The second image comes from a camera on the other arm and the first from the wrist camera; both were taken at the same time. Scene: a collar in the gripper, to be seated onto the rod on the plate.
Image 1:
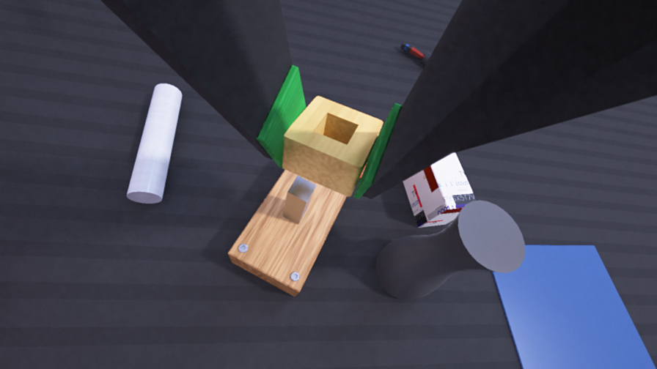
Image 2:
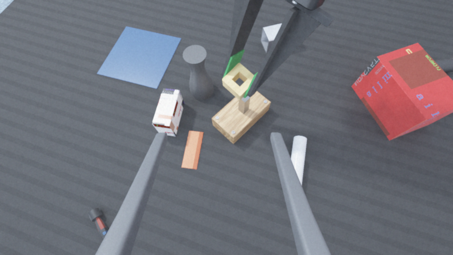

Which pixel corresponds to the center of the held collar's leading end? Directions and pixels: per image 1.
[329, 159]

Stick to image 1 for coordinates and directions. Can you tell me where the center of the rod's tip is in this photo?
[302, 188]

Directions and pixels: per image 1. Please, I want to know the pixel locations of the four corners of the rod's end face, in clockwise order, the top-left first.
[297, 175], [316, 185], [306, 202], [287, 191]

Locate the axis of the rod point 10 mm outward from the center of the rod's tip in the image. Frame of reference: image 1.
[305, 178]

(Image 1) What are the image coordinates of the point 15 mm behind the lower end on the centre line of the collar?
[336, 129]

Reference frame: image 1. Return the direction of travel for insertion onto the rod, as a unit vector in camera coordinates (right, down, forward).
[-0.22, 0.46, 0.86]

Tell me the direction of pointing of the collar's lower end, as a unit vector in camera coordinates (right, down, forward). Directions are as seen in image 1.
[-0.16, 0.64, 0.75]

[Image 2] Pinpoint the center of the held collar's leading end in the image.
[239, 84]

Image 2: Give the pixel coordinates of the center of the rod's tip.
[244, 97]

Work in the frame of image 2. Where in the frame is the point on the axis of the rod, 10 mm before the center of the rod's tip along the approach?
[245, 93]

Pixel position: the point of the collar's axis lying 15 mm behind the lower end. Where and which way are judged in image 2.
[239, 79]

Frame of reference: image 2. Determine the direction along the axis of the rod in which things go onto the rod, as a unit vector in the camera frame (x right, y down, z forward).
[0.02, 0.40, 0.92]

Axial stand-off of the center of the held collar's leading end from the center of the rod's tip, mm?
26 mm

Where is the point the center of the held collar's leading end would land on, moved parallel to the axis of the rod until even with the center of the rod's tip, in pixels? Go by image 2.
[238, 96]

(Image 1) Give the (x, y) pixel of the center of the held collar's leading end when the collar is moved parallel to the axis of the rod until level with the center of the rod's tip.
[317, 188]

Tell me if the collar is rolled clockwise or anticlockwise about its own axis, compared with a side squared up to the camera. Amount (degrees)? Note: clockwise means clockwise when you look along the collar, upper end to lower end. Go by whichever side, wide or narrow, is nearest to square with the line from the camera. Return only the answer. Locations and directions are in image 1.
clockwise, 13°

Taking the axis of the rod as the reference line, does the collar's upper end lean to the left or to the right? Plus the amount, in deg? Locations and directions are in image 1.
left, 6°

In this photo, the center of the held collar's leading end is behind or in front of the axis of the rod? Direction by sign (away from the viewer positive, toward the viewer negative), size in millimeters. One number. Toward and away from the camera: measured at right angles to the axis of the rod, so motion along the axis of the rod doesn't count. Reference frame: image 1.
3

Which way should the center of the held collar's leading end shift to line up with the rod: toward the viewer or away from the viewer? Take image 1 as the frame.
toward

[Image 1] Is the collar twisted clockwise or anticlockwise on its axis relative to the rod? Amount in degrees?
0°

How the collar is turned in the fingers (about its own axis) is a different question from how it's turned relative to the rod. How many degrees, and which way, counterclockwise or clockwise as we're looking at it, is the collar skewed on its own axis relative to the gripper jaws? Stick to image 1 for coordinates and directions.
4 degrees clockwise

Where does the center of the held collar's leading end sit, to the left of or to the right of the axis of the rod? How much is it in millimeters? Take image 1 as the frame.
right, 7 mm

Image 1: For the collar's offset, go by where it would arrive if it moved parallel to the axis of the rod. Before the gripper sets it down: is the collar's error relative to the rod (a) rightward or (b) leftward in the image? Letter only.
a

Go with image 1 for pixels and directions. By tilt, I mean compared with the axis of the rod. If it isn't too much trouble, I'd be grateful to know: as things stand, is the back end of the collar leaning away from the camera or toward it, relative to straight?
Away

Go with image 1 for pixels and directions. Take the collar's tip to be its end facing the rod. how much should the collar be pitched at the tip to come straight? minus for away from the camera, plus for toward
-10°
